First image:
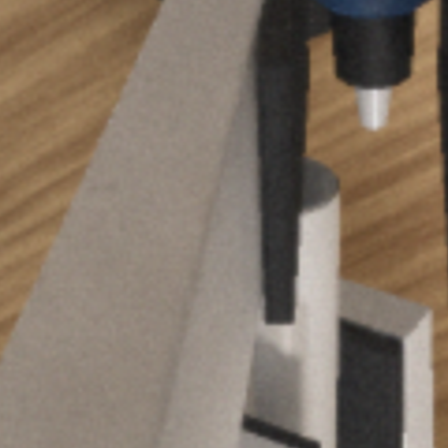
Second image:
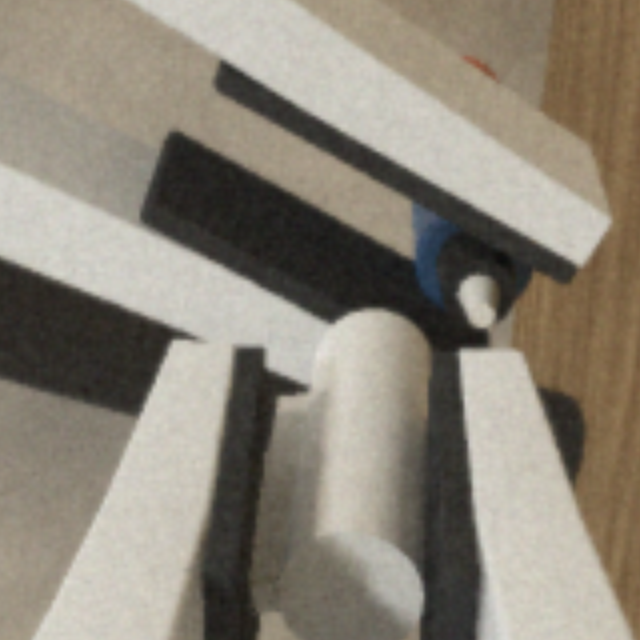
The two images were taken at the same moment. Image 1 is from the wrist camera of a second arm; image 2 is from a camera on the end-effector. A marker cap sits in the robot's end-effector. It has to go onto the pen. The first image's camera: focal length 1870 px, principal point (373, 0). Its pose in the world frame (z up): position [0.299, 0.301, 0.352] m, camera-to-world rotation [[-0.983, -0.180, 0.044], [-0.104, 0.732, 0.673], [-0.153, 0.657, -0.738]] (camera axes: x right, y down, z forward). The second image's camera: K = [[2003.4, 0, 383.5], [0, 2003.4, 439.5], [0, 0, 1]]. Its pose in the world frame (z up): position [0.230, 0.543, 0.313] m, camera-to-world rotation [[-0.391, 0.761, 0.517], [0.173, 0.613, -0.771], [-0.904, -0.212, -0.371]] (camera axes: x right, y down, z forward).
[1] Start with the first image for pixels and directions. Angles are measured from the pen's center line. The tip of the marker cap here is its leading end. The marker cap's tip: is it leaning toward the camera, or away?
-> away

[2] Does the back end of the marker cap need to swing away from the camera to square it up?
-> Yes

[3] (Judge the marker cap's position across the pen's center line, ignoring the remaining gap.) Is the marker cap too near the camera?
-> Yes

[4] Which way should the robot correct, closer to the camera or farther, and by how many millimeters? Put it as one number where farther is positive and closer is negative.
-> +5.8 mm

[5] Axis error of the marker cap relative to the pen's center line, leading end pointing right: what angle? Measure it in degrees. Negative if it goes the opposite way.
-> 1
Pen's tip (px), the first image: (373, 121)
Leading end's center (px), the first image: (279, 181)
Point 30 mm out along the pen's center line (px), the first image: (373, 410)
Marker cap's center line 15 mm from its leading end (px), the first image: (279, 338)
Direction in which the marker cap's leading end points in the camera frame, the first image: [0.02, -0.90, -0.43]
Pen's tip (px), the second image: (482, 315)
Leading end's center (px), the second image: (374, 362)
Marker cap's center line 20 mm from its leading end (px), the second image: (363, 470)
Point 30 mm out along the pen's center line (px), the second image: (503, 479)
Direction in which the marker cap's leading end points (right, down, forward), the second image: [0.04, -0.43, 0.90]
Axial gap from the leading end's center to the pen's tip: 1.9 mm
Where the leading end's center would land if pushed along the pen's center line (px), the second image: (374, 353)
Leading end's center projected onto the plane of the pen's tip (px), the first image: (279, 161)
